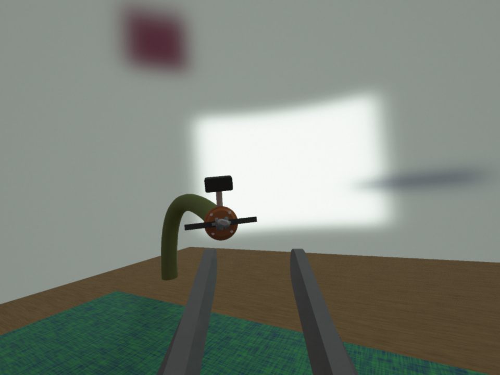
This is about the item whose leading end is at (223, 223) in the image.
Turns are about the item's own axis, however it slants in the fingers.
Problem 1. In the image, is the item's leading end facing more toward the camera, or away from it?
Toward

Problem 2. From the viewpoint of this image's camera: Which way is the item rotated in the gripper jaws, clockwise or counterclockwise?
Clockwise

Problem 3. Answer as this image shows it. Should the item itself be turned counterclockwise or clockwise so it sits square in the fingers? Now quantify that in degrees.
22.6° counterclockwise

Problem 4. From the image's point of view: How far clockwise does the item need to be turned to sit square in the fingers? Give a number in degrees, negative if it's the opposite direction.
-22.6
